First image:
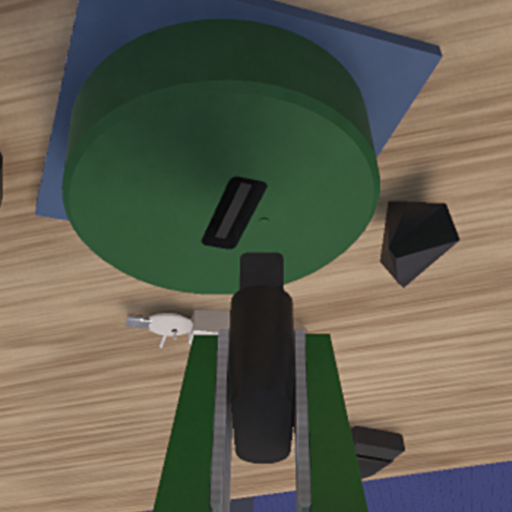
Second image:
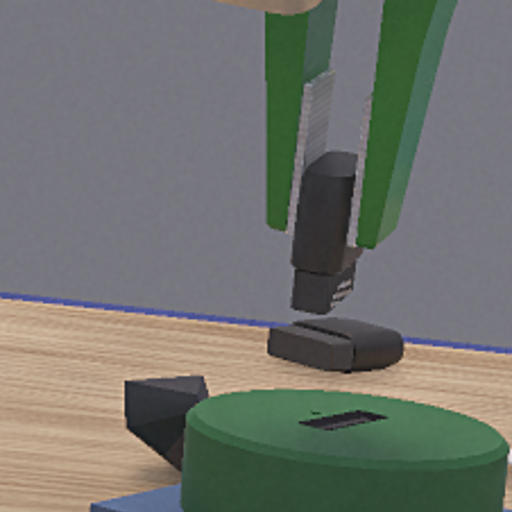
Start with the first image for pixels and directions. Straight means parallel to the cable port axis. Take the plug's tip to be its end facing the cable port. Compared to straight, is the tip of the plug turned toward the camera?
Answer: No

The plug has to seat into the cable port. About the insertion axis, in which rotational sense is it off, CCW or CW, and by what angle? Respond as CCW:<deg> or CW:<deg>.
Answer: CCW:21

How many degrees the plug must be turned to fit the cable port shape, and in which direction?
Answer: 21° clockwise

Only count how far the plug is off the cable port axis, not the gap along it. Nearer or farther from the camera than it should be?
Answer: nearer

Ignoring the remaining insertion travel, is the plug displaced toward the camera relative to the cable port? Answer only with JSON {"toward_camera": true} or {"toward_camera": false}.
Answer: {"toward_camera": true}

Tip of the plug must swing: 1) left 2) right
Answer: 1

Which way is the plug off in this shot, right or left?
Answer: It's off to the right.

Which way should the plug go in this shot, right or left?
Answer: It should go left.
